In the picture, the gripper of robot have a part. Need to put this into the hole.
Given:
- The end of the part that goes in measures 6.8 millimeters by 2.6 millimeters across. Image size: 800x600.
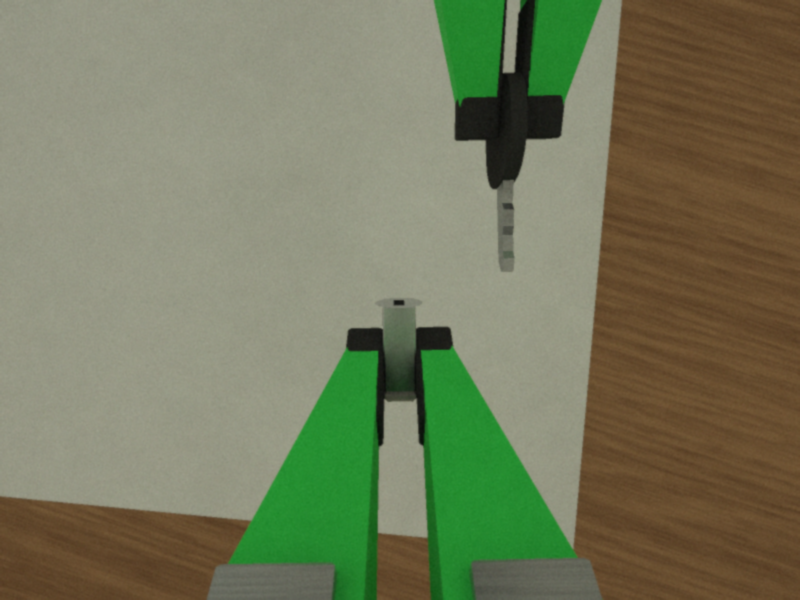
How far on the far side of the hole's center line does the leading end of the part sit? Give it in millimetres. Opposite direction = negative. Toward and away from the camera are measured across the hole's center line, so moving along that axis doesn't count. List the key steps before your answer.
Tip at [507, 271], hole at [398, 302]
Gap along the axis ≈ 9.1 mm
Pushed straight in, it lands at [505, 307]
Its miss has a component of 3.1 px toward the camera
Scale that way ≈ 0.82 px/mm
Offset = 3.1 / 0.82 = 3.8 mm
Final answer: -3.8
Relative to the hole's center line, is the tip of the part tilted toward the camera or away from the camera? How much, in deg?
toward, 14°
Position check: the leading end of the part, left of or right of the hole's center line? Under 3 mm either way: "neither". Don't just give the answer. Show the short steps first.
Tip at [507, 271], hole at [398, 302]
Gap along the axis ≈ 9.1 mm
Pushed straight in, it lands at [505, 307]
Its miss has a component of 107.0 px right
Scale that way ≈ 3.85 px/mm
Offset = 107.0 / 3.85 = 27.8 mm
Final answer: right
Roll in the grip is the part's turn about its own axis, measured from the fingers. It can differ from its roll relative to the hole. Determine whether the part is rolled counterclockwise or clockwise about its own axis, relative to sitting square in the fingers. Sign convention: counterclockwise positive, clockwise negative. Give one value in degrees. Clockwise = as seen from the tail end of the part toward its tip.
5
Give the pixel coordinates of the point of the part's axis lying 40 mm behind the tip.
[503, 114]
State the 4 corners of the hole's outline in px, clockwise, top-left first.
[393, 300], [404, 300], [404, 305], [393, 305]
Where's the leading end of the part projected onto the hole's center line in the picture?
[398, 269]
